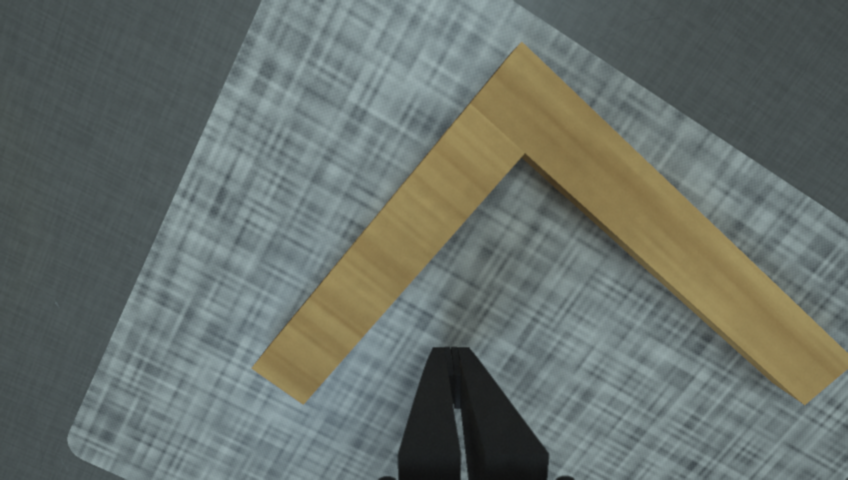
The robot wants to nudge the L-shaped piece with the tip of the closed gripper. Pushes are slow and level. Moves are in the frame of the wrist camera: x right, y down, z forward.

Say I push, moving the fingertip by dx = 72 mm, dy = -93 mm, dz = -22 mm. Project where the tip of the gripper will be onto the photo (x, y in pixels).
(678, 91)

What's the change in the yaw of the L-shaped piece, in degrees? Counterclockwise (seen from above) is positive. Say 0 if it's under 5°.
0

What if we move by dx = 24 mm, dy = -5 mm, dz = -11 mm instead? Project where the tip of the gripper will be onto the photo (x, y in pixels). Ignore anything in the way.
(521, 356)

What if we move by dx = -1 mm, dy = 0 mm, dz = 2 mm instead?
(448, 360)
